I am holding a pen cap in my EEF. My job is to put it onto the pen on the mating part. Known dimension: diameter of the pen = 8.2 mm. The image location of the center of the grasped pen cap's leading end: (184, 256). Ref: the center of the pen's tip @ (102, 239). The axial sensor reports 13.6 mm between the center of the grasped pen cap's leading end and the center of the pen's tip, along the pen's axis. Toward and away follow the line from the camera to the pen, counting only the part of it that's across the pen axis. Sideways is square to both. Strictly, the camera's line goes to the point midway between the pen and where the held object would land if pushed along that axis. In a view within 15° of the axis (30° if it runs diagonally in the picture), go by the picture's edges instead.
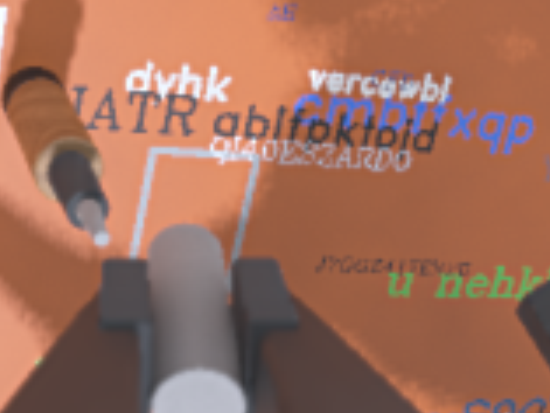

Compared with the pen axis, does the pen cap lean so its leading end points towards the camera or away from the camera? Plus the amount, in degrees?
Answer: 7° away

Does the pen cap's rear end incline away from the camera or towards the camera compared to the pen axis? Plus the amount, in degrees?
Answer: 7° towards

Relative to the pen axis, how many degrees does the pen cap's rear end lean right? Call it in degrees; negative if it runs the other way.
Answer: -12

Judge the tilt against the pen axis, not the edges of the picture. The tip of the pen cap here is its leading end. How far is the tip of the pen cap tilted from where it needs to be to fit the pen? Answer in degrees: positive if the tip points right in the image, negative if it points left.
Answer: +12°

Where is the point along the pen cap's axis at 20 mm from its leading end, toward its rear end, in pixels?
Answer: (190, 324)

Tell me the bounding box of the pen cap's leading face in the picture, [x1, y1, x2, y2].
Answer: [146, 222, 222, 289]

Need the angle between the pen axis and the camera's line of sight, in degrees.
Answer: 30

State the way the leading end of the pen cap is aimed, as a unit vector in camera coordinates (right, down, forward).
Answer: [0.00, -0.43, 0.90]

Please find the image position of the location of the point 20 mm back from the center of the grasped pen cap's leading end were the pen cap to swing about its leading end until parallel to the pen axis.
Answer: (225, 324)

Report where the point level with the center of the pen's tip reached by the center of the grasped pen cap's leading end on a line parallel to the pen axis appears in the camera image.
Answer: (160, 216)
